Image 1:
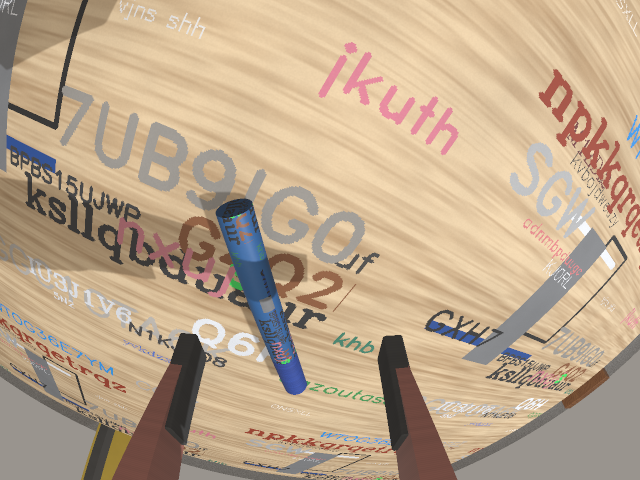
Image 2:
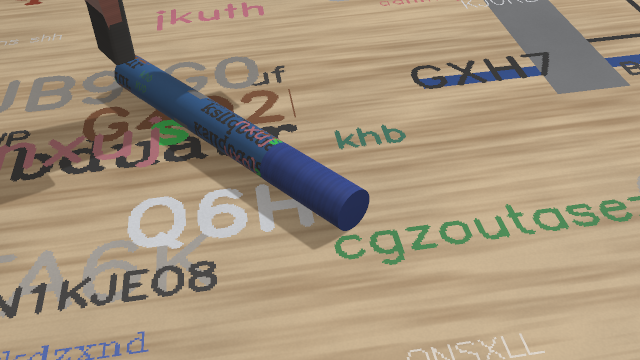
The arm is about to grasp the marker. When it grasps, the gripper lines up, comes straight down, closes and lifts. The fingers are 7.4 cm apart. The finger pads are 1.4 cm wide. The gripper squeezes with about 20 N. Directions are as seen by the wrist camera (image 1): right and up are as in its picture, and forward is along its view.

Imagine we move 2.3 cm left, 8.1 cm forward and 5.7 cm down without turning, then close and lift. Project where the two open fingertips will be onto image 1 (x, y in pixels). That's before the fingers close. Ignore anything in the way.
[220, 381] and [322, 384]

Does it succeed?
Yes

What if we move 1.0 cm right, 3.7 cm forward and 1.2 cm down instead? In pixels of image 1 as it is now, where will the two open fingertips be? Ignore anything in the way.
[246, 345] and [384, 344]

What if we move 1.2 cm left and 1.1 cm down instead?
[179, 366] and [349, 373]

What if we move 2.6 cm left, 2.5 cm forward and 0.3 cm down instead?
[174, 332] and [317, 337]

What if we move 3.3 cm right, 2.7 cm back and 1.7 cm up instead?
[267, 330] and [487, 320]
